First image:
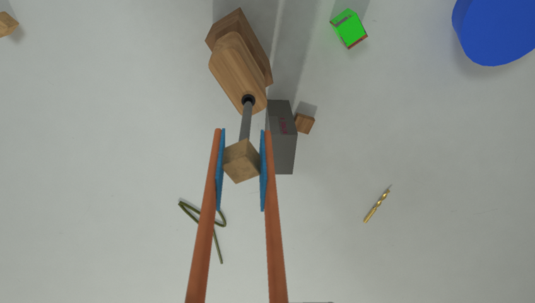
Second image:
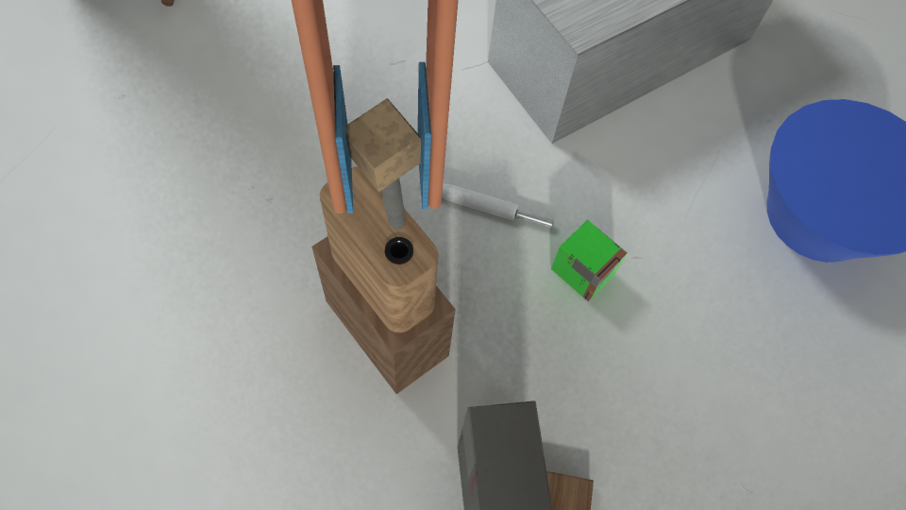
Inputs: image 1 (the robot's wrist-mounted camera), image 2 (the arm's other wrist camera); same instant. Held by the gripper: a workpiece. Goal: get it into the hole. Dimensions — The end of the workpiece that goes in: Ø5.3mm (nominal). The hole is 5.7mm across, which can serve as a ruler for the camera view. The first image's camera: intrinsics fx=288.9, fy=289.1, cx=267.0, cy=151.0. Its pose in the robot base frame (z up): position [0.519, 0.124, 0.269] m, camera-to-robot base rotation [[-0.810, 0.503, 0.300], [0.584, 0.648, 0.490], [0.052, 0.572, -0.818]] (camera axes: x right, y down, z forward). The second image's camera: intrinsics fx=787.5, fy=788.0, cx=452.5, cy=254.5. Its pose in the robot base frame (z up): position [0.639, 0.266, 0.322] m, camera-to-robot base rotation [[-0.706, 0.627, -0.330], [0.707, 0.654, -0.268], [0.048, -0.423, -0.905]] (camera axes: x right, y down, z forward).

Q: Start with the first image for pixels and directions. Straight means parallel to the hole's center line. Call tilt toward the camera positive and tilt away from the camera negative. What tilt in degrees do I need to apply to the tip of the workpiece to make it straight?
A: -5°
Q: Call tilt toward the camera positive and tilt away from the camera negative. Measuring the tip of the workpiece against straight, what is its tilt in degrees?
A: +5°
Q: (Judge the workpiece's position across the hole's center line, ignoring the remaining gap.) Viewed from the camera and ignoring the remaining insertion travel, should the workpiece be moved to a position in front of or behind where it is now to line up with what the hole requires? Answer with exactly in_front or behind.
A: behind
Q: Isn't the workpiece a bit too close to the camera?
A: Yes
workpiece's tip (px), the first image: [248, 104]
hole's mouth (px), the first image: [248, 101]
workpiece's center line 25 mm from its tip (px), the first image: [245, 128]
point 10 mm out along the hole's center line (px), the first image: [248, 108]
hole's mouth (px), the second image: [399, 249]
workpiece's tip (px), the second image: [397, 224]
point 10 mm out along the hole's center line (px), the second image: [398, 235]
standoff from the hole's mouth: 10.9 mm
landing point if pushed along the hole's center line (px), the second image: [398, 240]
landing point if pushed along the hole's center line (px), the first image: [248, 96]
